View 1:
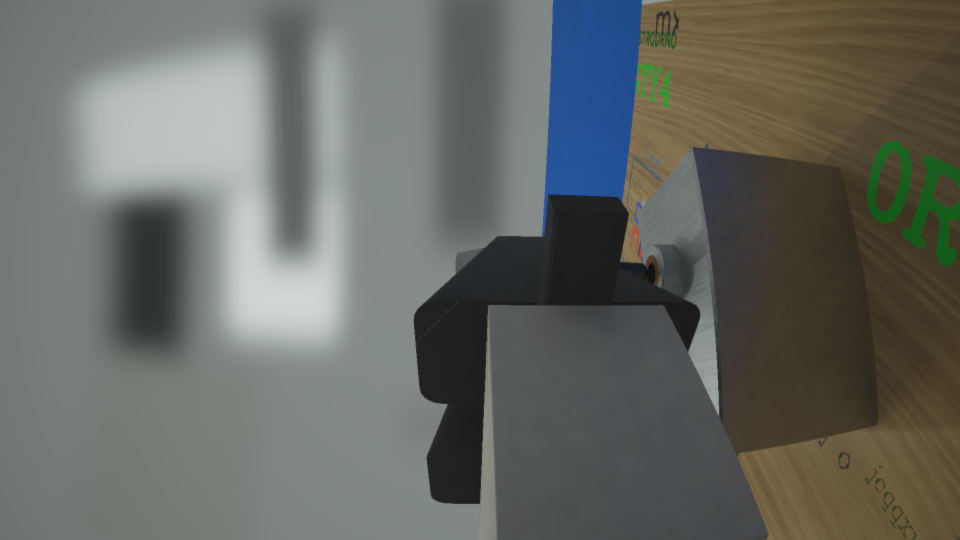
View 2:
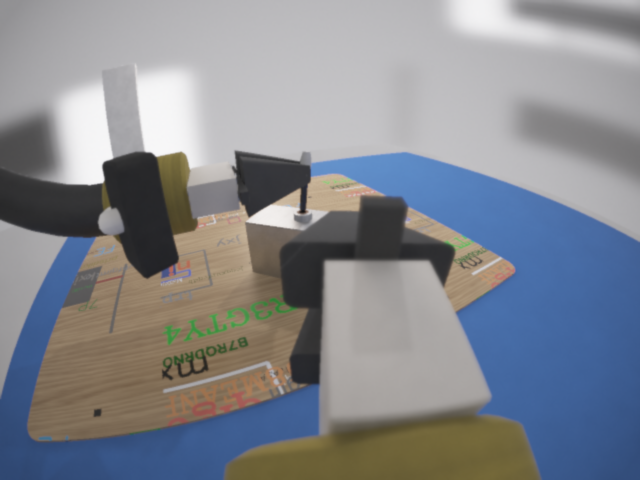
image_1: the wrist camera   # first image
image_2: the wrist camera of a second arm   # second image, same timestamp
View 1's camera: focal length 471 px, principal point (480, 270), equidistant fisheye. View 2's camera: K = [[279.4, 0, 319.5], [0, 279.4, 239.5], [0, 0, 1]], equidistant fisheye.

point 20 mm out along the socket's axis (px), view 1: (584, 273)
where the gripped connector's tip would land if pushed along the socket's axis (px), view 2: (302, 211)

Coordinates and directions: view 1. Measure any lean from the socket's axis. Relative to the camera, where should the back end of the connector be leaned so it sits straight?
Toward the camera

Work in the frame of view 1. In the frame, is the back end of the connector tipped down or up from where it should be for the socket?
up

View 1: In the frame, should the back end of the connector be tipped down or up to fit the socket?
down
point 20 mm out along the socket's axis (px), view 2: (301, 191)
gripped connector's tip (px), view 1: (645, 274)
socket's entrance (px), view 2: (302, 211)
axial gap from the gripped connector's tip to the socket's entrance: 1.9 mm
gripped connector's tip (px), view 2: (302, 210)
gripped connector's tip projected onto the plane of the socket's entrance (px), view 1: (650, 274)
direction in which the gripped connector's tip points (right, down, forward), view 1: [0.99, 0.05, -0.09]
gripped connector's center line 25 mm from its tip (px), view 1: (559, 269)
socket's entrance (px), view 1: (651, 274)
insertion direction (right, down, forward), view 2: [0.02, 0.88, 0.47]
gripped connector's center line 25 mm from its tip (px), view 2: (304, 183)

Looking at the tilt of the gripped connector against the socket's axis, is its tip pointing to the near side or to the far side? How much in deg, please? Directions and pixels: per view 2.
3 degrees to the near side

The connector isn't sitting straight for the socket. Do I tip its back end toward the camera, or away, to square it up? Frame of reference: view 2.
Toward
